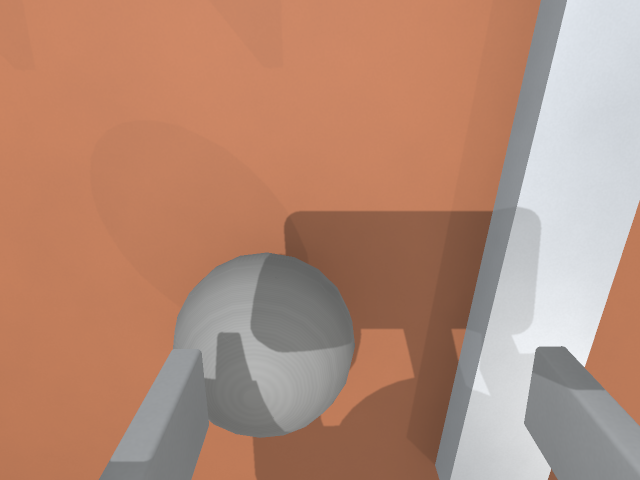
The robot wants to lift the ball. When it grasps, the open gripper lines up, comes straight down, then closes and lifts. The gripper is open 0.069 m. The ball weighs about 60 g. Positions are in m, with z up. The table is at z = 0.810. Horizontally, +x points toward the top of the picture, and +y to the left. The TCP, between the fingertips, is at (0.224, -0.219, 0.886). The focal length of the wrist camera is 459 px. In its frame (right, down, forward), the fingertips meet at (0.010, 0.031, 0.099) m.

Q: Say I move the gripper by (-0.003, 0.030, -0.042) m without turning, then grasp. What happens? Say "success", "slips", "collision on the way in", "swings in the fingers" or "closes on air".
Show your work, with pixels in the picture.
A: Open fingertips: (140, 309) and (366, 307)
Their height above the table: 0.035 m
Way in: clear.
The fingers overlap it by 0.022 m from their tips.
Width at the pads: 0.053 m
Once gripped, the pads press on it about 15° from head-on.
Weight: about 60 g
Center of mass: (265, 341), 0.015 m horizontally from the middle of where it's gripped
The pads can hold that.
Answer: success
